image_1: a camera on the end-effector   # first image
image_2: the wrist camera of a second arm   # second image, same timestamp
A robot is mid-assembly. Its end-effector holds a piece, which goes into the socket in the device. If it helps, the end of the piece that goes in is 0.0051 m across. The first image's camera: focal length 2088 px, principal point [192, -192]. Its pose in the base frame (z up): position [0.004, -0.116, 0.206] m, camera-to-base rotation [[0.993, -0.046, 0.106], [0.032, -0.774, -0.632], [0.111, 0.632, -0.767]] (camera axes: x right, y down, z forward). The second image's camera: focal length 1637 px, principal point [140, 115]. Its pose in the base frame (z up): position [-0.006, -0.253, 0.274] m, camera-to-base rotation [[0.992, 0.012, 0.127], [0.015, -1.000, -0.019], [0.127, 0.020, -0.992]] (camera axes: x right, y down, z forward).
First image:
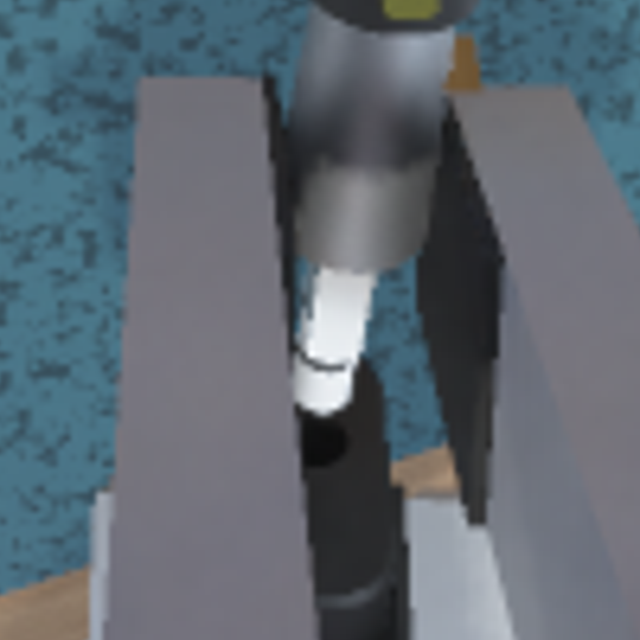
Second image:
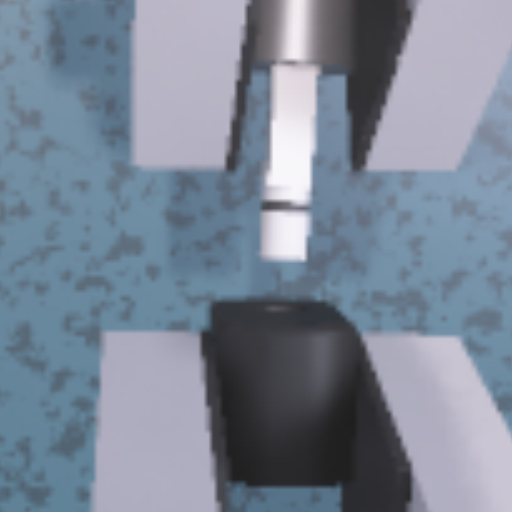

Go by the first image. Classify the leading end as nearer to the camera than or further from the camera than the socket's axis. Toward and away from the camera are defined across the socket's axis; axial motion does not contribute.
Further
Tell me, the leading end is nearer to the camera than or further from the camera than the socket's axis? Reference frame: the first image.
Further
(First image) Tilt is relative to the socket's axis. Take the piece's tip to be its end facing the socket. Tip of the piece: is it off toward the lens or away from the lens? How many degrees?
Toward the lens, 5°
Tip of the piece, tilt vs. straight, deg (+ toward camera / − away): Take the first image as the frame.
5°
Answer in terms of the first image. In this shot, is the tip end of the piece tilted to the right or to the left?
It's tilted to the left.
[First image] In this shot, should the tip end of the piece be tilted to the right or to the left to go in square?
It should be tilted to the right.
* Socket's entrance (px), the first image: [315, 439]
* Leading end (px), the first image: [319, 389]
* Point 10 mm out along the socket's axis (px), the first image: [323, 369]
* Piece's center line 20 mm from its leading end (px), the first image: [347, 224]
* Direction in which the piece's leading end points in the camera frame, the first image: [-0.08, 0.84, 0.54]
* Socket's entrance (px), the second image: [282, 308]
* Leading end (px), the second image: [282, 258]
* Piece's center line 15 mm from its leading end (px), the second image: [290, 122]
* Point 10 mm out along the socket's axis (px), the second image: [283, 216]
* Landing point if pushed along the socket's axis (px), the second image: [282, 306]
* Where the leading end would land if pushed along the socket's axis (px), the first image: [315, 426]
